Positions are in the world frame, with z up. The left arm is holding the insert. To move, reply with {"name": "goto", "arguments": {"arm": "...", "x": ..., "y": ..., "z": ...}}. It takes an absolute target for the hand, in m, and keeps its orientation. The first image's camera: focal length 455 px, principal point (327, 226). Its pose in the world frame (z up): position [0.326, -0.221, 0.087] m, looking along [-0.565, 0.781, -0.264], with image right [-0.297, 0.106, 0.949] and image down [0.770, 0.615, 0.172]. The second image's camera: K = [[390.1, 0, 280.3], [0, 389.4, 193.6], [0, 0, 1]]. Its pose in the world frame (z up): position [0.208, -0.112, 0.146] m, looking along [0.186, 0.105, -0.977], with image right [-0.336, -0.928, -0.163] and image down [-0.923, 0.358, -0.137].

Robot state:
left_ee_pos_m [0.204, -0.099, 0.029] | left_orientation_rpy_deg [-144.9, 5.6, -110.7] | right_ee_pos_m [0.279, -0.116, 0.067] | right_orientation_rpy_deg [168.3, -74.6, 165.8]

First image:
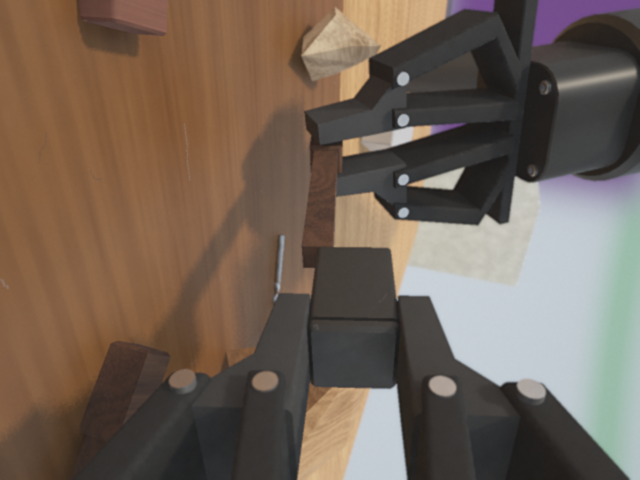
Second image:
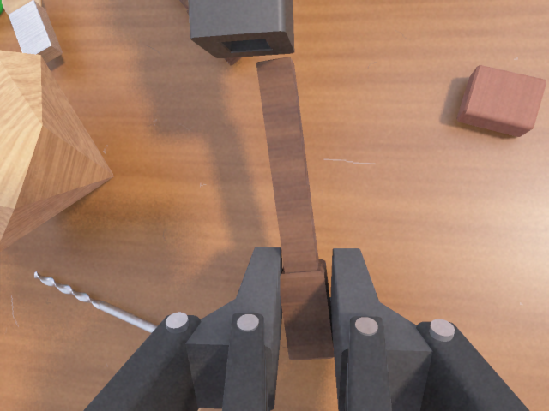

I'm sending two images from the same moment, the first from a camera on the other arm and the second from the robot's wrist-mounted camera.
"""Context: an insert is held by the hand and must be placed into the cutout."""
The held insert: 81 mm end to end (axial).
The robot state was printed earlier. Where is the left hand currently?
[0.204, -0.099, 0.029]
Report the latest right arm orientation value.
[168.3, -74.6, 165.8]
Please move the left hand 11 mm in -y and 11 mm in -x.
{"name": "goto", "arguments": {"arm": "left", "x": 0.193, "y": -0.110, "z": 0.029}}
